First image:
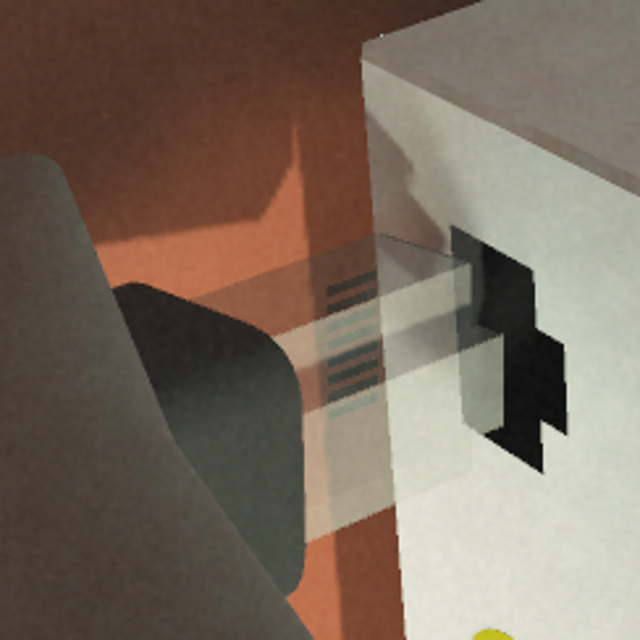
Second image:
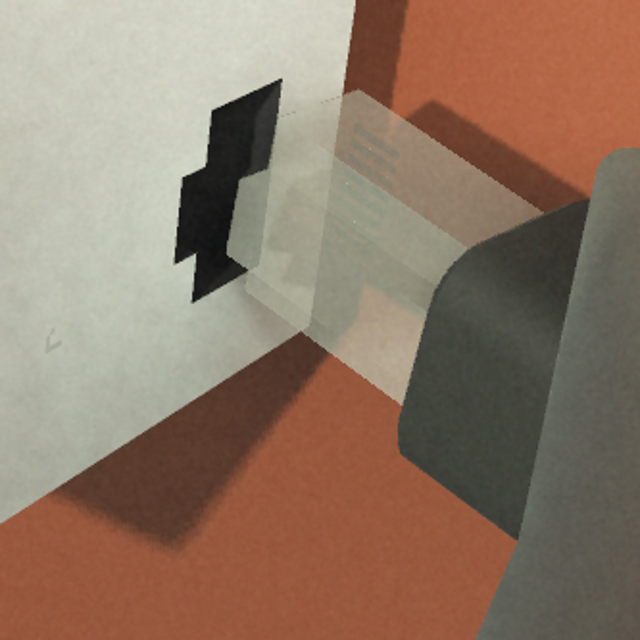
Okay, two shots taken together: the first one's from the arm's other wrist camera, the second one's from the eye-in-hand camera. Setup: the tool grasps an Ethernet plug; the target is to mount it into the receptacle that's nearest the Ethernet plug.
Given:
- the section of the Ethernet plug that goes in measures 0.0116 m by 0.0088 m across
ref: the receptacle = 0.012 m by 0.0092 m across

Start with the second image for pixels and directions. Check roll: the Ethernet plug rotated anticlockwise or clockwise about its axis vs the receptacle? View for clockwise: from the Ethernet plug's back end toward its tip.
Anticlockwise
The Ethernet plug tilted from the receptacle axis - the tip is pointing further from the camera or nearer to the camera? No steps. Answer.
Further
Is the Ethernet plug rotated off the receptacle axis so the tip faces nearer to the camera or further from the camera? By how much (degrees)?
Further, 6°
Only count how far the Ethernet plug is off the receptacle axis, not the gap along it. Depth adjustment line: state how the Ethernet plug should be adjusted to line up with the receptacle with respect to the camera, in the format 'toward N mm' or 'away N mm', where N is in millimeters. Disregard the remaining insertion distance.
toward 2.2 mm
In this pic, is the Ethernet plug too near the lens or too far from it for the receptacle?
Too far
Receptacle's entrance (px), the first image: [496, 349]
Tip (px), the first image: [428, 350]
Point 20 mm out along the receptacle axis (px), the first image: [165, 482]
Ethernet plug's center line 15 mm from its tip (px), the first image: [212, 435]
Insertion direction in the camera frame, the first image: [0.88, -0.32, 0.35]
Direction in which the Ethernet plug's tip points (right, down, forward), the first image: [0.80, -0.28, 0.53]
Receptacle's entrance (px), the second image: [236, 191]
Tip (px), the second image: [298, 188]
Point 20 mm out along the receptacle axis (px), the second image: [542, 319]
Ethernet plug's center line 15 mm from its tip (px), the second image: [491, 324]
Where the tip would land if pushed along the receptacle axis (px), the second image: [263, 174]
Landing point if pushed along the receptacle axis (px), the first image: [466, 334]
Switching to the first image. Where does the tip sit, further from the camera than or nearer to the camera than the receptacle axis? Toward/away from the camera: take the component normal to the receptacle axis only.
Further
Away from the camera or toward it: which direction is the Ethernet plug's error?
Away from the camera.
